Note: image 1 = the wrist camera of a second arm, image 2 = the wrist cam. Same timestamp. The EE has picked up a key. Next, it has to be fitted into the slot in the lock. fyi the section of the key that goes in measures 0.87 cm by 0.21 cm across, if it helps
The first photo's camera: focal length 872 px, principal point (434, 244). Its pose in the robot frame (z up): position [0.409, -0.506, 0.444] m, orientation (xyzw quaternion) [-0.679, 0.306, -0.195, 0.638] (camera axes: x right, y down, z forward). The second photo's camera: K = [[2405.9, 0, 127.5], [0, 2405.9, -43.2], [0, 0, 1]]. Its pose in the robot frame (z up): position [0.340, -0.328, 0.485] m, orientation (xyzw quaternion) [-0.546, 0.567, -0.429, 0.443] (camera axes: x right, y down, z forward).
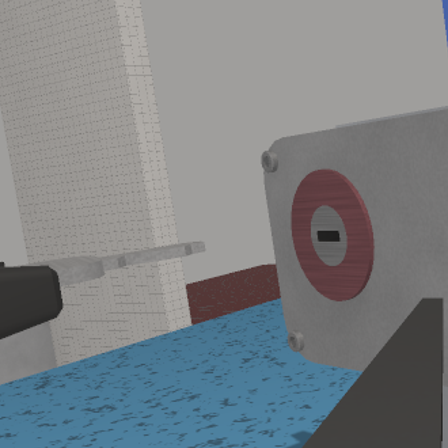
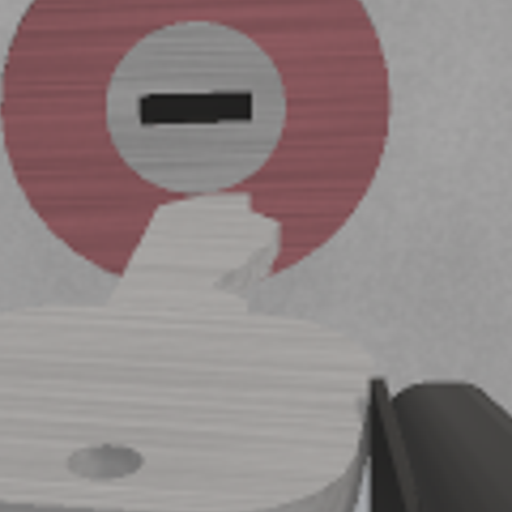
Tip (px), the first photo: (203, 246)
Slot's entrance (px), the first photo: (328, 236)
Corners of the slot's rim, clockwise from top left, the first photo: (316, 230), (338, 230), (340, 241), (318, 241)
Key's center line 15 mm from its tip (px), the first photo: (131, 259)
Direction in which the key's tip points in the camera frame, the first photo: [0.86, -0.17, 0.49]
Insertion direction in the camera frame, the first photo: [0.74, -0.17, 0.66]
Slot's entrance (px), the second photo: (195, 108)
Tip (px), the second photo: (229, 208)
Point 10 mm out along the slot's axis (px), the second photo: (200, 146)
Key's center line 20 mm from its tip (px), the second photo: (178, 324)
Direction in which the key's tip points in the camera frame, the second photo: [0.20, -0.25, 0.95]
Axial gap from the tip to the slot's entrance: 32.9 mm
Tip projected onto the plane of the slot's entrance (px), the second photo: (208, 70)
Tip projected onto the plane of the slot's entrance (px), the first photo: (329, 222)

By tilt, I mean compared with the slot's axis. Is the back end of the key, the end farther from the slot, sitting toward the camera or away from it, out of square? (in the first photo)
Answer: Away from it

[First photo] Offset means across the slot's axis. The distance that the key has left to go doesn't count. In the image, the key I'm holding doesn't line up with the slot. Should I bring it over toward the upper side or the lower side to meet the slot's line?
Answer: lower

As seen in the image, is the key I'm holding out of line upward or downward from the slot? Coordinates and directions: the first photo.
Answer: upward

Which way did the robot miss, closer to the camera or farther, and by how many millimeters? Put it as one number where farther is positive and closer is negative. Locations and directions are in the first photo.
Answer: -1.4 mm

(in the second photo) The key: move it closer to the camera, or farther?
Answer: Farther

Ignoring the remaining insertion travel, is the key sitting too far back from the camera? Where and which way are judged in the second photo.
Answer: No.
